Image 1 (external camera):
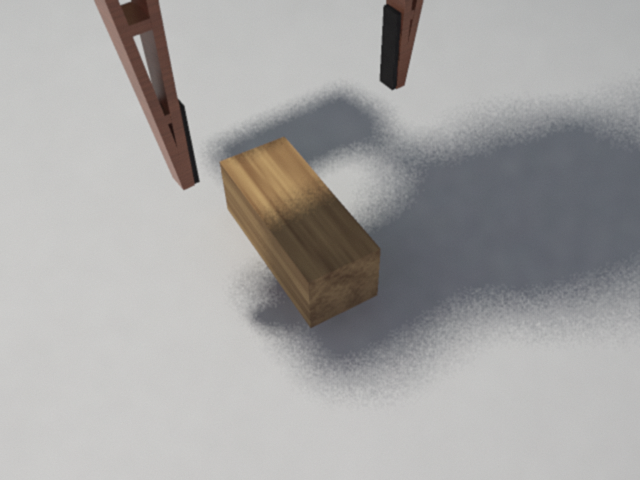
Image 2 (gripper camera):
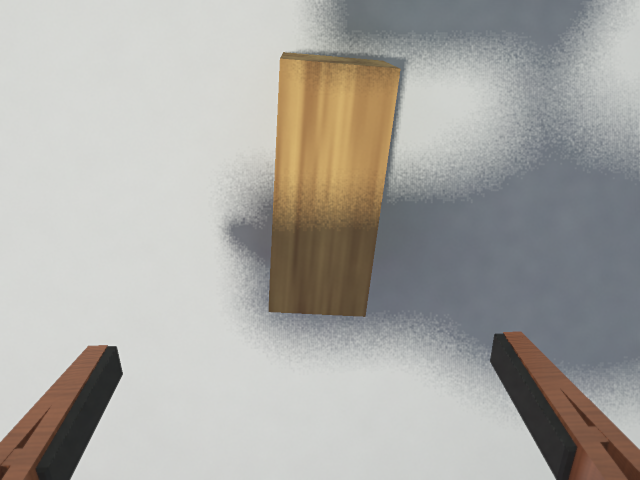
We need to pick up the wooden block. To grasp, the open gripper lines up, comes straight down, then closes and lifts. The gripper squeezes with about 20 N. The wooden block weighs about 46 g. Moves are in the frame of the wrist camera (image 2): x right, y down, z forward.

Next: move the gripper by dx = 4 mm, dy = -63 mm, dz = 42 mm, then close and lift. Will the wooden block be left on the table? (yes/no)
no
